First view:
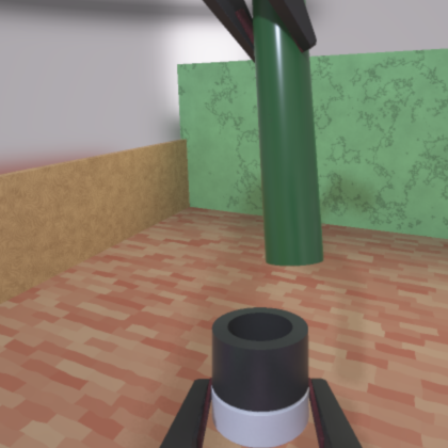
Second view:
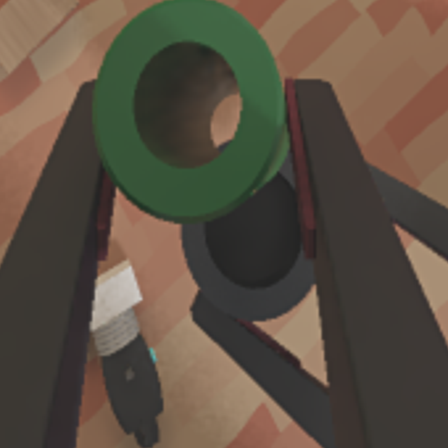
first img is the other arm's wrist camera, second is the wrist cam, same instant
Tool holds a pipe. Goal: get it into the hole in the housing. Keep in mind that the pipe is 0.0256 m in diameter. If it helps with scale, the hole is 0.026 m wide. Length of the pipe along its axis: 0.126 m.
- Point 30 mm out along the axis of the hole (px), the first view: [259, 249]

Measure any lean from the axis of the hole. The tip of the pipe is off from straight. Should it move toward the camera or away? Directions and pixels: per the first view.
away

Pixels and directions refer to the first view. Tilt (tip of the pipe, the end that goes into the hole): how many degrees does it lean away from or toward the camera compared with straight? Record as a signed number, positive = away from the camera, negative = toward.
-4°
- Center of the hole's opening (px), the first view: [260, 325]

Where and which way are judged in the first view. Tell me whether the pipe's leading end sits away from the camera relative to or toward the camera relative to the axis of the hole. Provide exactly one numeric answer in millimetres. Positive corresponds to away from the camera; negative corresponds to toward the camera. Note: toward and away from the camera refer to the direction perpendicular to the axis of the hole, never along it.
15

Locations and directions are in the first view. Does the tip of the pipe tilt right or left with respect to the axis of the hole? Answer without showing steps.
Right
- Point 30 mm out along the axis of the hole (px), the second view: [259, 231]
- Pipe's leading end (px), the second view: [239, 127]
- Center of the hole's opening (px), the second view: [253, 223]
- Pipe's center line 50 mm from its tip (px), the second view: [225, 121]
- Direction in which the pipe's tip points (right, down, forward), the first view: [0.05, 0.99, -0.11]
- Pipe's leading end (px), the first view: [294, 260]

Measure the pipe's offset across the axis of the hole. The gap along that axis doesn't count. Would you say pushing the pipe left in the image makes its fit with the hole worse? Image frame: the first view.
No

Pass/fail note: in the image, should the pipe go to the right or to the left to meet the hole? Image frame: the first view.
To the left
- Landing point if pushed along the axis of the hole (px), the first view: [294, 311]
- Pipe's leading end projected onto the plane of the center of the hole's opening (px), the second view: [236, 130]
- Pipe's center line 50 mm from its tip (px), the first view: [287, 147]
